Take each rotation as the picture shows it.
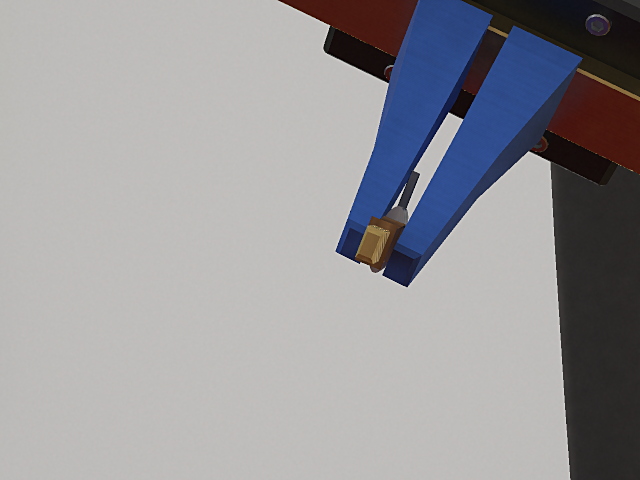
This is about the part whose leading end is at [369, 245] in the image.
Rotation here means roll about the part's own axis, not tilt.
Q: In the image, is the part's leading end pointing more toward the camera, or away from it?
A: toward
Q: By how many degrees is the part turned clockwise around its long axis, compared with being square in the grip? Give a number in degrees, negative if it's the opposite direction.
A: -4.6
